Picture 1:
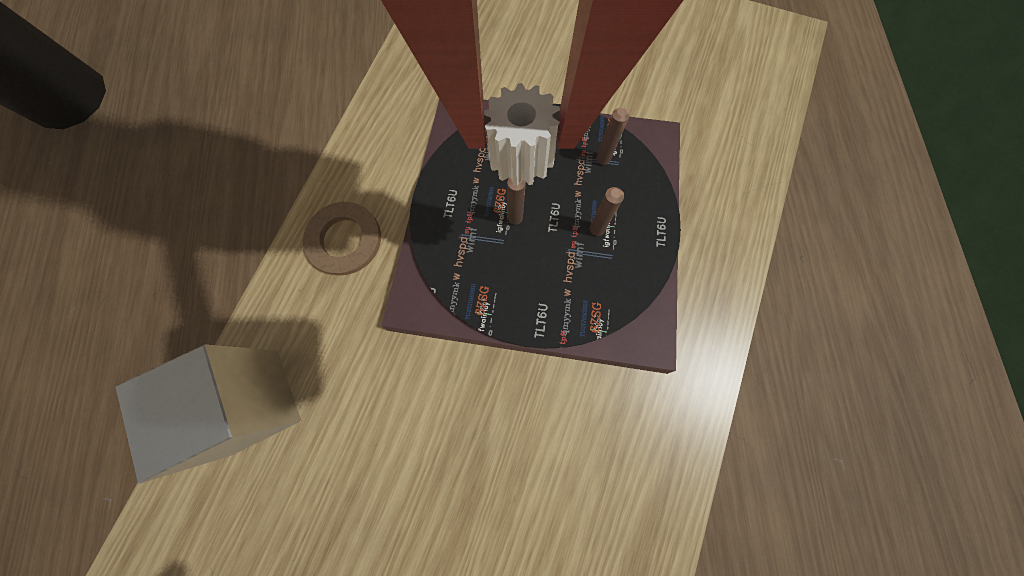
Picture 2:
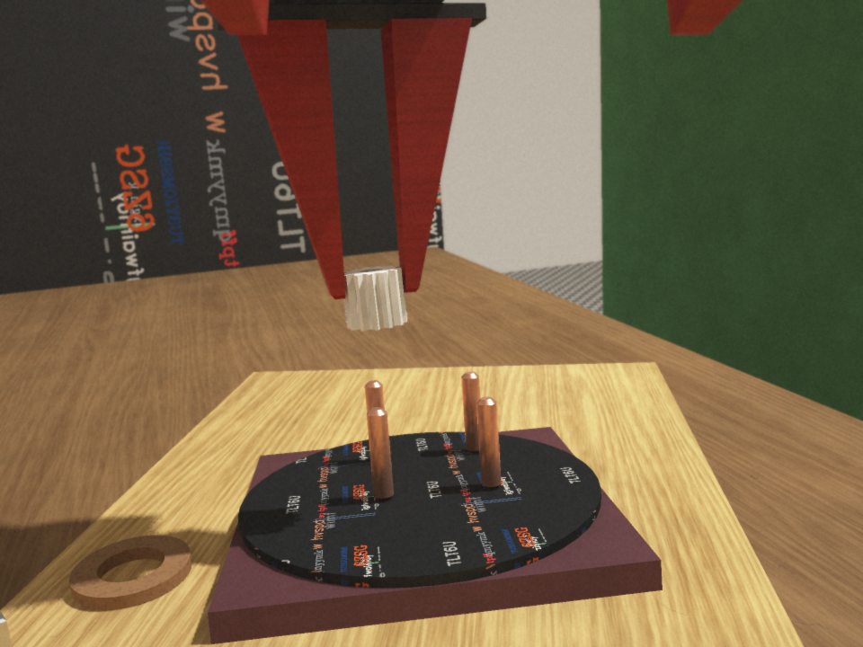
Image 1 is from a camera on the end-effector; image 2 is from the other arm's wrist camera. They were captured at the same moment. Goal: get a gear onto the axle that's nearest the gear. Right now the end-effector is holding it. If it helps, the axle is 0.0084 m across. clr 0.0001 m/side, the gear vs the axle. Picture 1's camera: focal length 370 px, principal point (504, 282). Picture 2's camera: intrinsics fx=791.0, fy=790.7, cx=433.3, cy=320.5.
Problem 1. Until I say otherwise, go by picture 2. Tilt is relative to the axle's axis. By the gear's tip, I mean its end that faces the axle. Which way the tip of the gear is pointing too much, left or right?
It points too much to the right.
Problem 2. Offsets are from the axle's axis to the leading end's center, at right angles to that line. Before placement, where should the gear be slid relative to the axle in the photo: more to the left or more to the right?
It should be slid more to the left.
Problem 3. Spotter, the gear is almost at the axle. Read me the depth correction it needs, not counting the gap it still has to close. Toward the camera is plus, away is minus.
-14.4 mm
